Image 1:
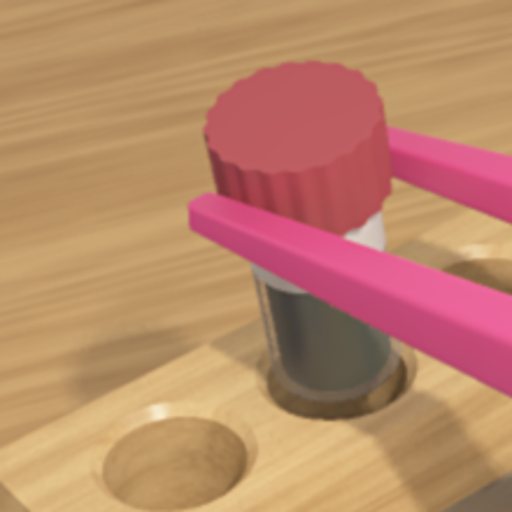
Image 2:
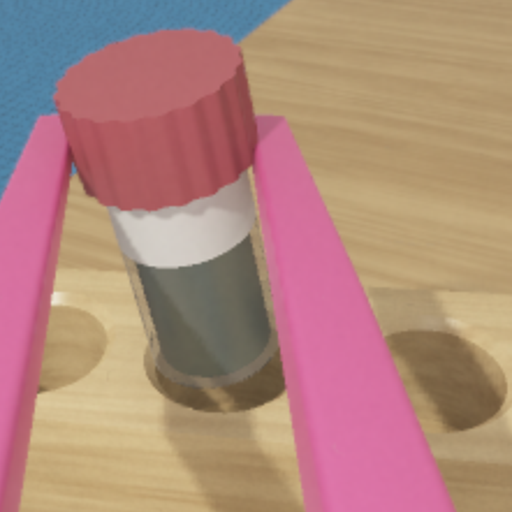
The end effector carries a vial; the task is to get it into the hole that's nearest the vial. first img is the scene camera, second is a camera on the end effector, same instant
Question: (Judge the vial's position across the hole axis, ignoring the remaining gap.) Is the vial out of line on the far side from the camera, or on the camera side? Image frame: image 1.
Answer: On the camera side, 2.0 mm.

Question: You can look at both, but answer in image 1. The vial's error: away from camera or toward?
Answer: Toward the camera.

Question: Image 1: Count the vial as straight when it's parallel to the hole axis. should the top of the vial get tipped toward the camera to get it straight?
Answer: no

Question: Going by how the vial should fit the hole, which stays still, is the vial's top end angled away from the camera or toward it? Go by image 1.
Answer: The top end is angled 6 degrees toward the camera.

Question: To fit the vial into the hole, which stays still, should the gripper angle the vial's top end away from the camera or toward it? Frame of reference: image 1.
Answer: Angle the top end 6 degrees away from the camera.

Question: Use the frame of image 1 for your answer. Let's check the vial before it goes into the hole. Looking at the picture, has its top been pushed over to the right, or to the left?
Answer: Left

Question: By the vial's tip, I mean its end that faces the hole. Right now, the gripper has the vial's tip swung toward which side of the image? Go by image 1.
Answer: Right
